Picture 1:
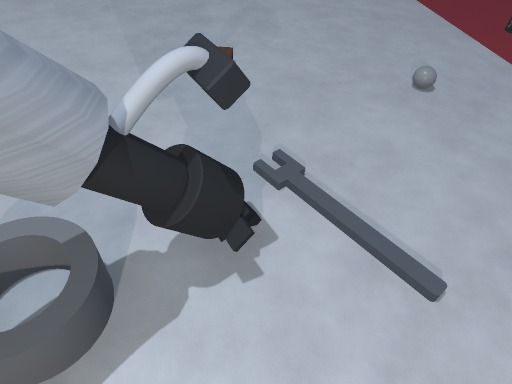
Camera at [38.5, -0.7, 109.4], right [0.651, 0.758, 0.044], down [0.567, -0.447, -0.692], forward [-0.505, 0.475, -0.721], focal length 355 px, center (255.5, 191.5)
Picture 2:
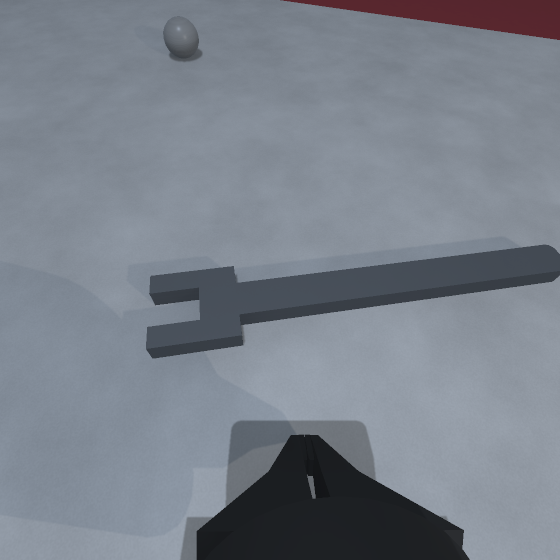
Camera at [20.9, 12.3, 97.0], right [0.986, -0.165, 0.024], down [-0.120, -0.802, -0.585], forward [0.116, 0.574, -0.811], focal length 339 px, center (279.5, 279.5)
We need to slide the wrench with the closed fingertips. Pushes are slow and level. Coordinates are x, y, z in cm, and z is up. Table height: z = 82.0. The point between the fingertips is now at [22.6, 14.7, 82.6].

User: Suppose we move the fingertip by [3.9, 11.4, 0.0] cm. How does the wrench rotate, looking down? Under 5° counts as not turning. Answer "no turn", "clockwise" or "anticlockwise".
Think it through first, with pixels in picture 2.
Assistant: The push goes from [303, 441] to [329, 225].
In picture 2, it goes mostly up.
The center of mass is at [349, 289].
The push's line passes left of the center of mass.
Pushing up, left of the center of mass, turns it clockwise.
Answer: clockwise
